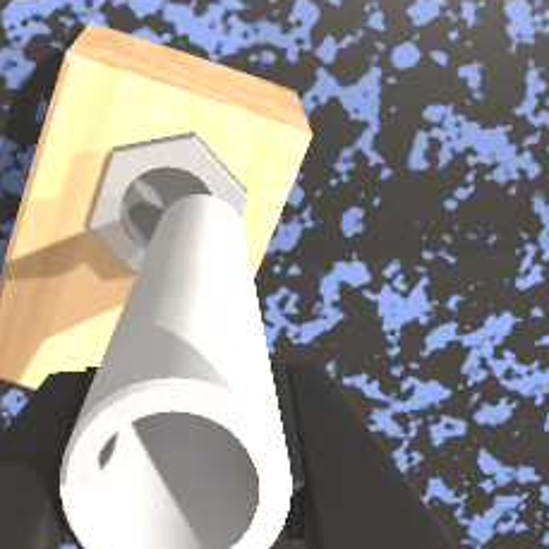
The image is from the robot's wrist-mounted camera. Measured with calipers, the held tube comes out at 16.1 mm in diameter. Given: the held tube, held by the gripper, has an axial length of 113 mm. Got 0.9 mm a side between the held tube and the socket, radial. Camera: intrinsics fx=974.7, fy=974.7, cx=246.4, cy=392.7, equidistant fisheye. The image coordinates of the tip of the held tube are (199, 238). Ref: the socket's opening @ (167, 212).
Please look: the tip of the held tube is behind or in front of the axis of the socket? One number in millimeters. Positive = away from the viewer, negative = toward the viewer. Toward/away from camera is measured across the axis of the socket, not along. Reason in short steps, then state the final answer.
Tip at (199, 238), socket at (167, 212)
Gap along the axis ≈ 8.8 mm
Pushed straight in, it lands at (200, 221)
Its miss has a component of 7.3 px away from the viewer
Scale that way ≈ 4.98 px/mm
Offset = 7.3 / 4.98 = 1.5 mm
So: 1.5
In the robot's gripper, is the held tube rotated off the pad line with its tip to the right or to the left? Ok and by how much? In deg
0 degrees
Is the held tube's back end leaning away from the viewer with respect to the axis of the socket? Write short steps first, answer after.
Tip at (199, 238)
50 mm back along its center line: (193, 296)
If it were straight, that would be at (197, 373)
The difference has a component of 72.0 px toward the viewer
At about 6.75 px/mm, that's 72.0 / 6.75 = 10.7 mm
Its back end leans asin(10.7 / 50) = 12° that way, so its tip points away from the viewer
So: No
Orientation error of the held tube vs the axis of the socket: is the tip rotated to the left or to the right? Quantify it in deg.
Right, 1 degree
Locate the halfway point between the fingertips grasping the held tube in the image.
(186, 387)
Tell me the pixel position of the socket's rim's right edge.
(215, 215)
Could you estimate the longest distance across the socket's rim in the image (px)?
95 px
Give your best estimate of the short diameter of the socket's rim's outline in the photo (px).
88 px
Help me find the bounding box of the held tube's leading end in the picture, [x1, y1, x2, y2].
[155, 194, 244, 281]
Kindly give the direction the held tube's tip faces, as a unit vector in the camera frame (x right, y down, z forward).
[-0.03, -0.31, 0.95]
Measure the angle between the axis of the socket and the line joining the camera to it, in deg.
20 degrees
